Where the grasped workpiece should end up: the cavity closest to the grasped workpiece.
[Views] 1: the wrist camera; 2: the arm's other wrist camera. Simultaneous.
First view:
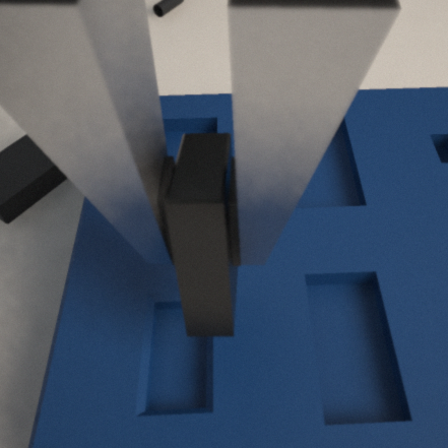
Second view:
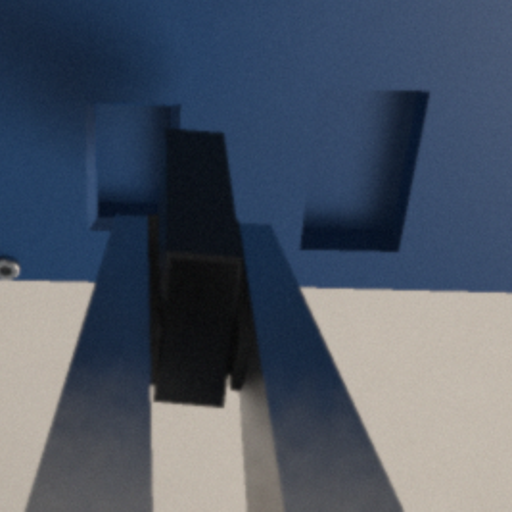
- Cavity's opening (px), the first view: [177, 348]
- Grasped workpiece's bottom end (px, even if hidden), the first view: [215, 296]
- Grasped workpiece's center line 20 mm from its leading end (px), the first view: [206, 219]
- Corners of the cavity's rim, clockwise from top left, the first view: [153, 298], [207, 296], [205, 405], [143, 408]
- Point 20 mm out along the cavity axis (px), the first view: [164, 300]
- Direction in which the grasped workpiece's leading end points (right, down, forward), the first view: [0.03, 0.78, 0.63]
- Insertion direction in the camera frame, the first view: [0.00, 0.62, 0.78]
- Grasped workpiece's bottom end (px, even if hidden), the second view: [188, 192]
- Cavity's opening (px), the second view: [132, 170]
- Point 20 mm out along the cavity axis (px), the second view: [130, 264]
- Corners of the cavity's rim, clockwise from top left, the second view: [94, 110], [171, 111], [167, 225], [96, 224]
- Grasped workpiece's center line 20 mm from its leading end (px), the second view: [193, 273]
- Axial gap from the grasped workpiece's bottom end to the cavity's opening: 11.0 mm
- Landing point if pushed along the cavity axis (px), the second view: [185, 143]
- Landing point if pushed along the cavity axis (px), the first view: [218, 321]
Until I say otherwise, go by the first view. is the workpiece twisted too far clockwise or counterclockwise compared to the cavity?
clockwise
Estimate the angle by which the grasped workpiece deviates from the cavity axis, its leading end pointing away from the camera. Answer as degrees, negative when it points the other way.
-12
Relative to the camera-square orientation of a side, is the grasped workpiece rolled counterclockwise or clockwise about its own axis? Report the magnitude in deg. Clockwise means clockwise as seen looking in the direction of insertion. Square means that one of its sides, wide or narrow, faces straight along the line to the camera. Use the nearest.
9° clockwise
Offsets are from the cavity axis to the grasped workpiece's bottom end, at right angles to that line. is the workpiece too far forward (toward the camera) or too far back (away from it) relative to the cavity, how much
too far back, 4.1 mm
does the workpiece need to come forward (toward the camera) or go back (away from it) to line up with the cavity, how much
forward, 4.1 mm
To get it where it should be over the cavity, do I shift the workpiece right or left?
left
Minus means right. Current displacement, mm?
-9.7 mm
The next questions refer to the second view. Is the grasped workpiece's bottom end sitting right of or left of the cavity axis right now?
Right
